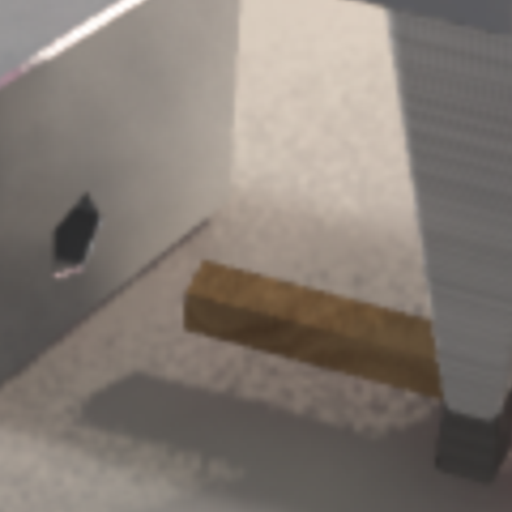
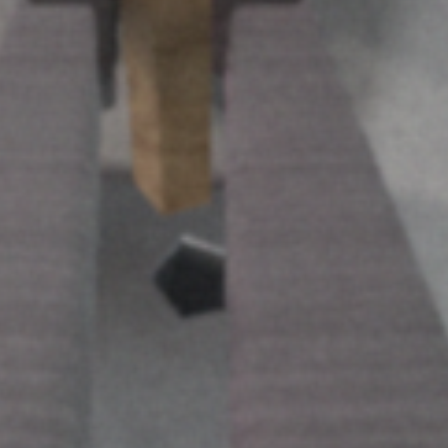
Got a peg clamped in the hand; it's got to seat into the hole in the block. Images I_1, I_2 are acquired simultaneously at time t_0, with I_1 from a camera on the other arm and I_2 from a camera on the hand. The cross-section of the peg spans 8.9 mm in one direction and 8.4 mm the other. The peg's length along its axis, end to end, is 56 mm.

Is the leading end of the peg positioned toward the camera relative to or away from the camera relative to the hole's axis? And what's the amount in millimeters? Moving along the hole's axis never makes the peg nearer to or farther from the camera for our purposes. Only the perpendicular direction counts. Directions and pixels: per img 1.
away, 6.9 mm
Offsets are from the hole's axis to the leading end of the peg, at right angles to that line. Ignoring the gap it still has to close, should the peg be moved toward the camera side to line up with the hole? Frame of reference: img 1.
Yes
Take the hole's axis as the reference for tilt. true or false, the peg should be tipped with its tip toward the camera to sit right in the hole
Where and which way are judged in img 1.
false
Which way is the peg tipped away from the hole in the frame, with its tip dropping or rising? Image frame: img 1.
dropping
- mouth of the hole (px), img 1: [76, 237]
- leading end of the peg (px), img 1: [196, 295]
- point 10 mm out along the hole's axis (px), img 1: [146, 263]
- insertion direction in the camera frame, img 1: [-0.90, -0.31, 0.32]
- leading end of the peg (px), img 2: [176, 181]
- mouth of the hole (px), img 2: [197, 278]
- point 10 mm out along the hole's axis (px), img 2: [210, 243]
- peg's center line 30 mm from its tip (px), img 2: [171, 35]
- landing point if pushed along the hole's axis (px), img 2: [159, 235]
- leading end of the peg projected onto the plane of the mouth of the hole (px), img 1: [97, 258]
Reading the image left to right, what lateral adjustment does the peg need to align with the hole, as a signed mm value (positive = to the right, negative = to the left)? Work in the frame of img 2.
+5.9 mm
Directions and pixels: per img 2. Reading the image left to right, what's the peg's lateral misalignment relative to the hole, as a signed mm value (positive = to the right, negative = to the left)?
-5.9 mm
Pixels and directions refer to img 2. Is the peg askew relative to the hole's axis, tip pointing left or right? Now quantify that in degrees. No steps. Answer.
right, 9°
